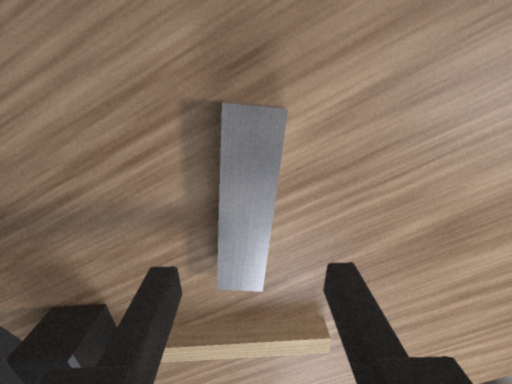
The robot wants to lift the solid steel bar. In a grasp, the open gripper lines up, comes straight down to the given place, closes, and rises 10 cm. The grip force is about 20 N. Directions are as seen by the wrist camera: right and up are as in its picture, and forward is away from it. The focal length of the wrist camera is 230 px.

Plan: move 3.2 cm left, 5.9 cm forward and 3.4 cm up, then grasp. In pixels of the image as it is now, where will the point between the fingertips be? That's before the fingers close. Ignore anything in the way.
(211, 204)

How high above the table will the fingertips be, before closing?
0.4 cm

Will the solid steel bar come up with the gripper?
No.

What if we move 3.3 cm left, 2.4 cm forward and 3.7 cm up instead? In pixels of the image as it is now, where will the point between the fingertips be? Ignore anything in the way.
(199, 203)

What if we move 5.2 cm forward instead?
(253, 251)
